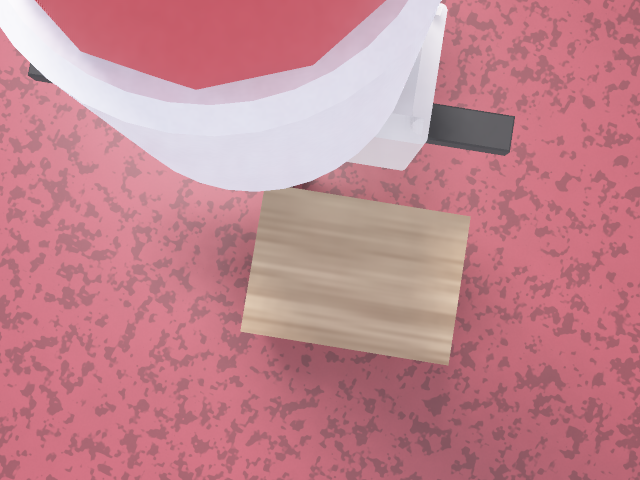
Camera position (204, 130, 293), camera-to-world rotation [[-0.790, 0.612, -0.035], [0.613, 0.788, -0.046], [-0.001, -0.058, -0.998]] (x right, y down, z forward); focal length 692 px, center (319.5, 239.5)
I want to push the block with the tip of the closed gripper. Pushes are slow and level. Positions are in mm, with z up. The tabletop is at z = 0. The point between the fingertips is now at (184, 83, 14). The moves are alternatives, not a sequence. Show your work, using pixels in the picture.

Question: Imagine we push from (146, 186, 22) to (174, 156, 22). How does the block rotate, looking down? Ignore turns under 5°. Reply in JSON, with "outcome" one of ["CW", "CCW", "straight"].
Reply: Center of mass: (351, 274)
Path: (524, 302) to (421, 285)
The line of the push goes through the center of mass.
That leaves almost no lever to turn it.
Answer: {"outcome": "straight"}

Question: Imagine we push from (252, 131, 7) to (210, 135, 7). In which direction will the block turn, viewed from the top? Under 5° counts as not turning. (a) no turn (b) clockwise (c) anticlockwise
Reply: Center of mass: (351, 274)
Path: (228, 354) to (314, 299)
Looking along the push, its line passes 1 mm right of the center of mass.
The fingertip meets that side 49° from head-on, so it slides along it, and the force ends up left of the center of mass.
That turns it clockwise.
Answer: b

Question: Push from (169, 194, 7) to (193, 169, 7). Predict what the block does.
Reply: Center of mass: (351, 274)
Path: (483, 353) to (400, 339)
Looking along the push, its line passes 23 mm left of the center of mass.
Pushing on the left turns it clockwise.
Answer: It slides, and turns clockwise by about 10° (seen from above).

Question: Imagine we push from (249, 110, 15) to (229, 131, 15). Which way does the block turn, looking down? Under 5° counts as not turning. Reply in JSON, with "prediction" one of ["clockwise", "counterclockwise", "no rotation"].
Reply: Center of mass: (351, 274)
Path: (200, 309) to (271, 321)
Looking along the push, its line passes 23 mm right of the center of mass.
Pushing on the right turns it counterclockwise.
Answer: {"prediction": "counterclockwise"}

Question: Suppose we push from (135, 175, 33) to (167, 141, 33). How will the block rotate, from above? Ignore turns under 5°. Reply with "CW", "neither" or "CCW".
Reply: Center of mass: (351, 274)
Path: (538, 263) to (416, 244)
Looking along the push, its line passes 15 mm right of the center of mass.
Pushing on the right turns it counterclockwise.
Answer: CCW
